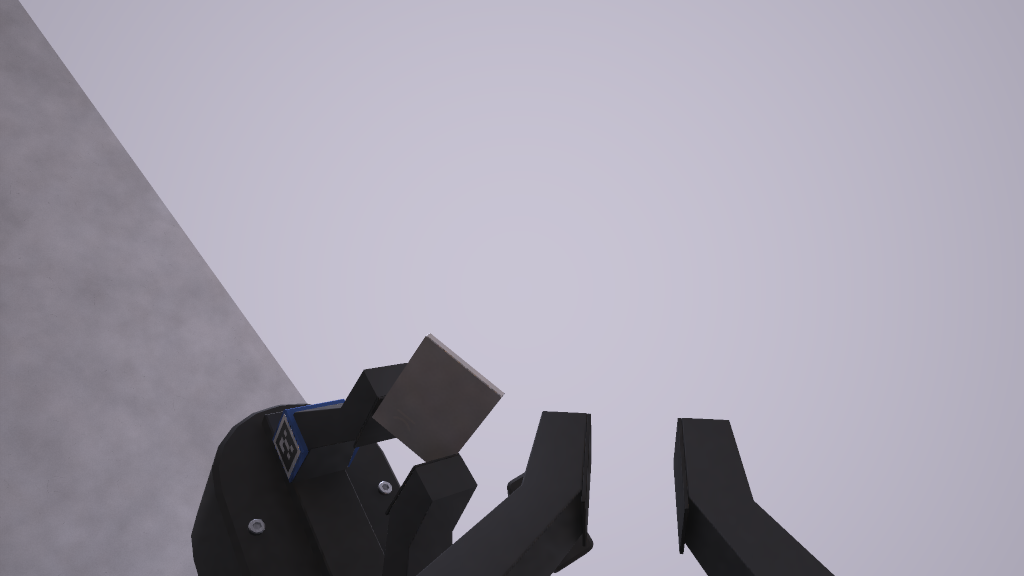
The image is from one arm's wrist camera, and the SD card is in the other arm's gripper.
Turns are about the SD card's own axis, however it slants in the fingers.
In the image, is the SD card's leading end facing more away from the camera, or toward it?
Toward
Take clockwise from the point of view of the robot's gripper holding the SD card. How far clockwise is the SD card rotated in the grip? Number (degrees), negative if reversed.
29
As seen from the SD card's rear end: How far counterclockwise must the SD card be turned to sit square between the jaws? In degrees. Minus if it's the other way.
29
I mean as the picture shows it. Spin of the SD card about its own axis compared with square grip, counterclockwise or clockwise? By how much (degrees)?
Counterclockwise, 29°
